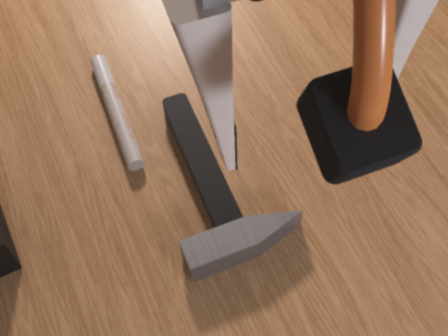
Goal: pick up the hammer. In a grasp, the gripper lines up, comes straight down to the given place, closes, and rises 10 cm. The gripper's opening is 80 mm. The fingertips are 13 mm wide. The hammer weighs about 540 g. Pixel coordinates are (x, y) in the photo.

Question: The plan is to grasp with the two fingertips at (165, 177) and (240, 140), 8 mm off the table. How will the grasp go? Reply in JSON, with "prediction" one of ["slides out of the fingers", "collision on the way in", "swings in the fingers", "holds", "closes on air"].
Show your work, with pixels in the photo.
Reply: Way in: clear.
The fingers overlap it by 12 mm from their tips.
Width at the pads: 27 mm
Once gripped, the pads press on it about 10° from head-on.
Weight: about 540 g
Center of mass: (230, 236), 86 mm horizontally from the middle of where it's gripped
That's more twist than the pads can resist.
Answer: {"prediction": "swings in the fingers"}
